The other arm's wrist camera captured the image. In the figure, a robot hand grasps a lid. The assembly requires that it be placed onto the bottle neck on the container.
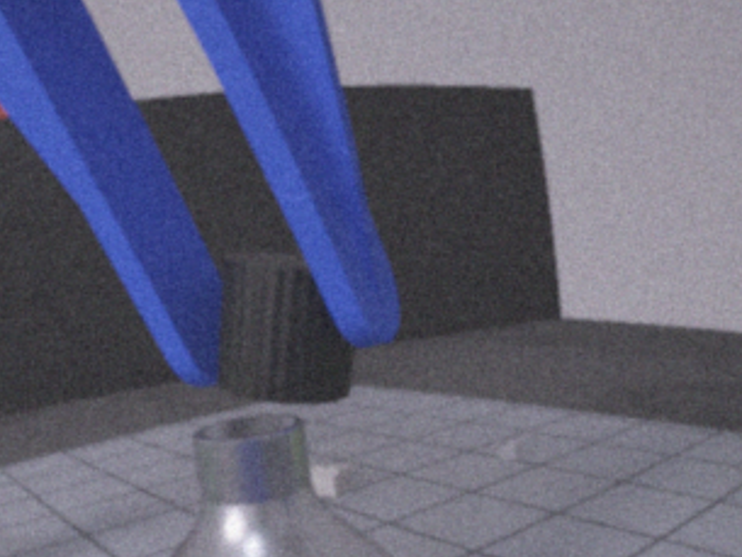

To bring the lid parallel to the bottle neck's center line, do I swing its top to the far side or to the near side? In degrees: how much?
7° to the far side
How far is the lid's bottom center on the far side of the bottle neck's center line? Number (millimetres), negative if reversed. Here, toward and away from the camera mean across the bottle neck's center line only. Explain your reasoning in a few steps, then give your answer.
Bottom at (283, 385), bottle neck at (247, 426)
Gap along the axis ≈ 3.0 mm
Pushed straight on, it lands at (286, 401)
Its miss has a component of 19.3 px to the far side
Scale that way ≈ 1.12 px/mm
Offset = 19.3 / 1.12 = 17.2 mm
Final answer: 17.2
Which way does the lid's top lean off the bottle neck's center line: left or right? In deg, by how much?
12° right
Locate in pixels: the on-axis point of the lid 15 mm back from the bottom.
(290, 301)
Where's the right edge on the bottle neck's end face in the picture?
(303, 419)
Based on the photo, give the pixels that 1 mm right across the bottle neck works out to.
6.4
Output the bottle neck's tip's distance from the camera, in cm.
11.9 cm
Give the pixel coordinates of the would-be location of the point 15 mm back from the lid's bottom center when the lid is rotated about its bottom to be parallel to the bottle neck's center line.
(272, 301)
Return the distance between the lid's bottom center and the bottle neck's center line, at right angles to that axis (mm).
18.7
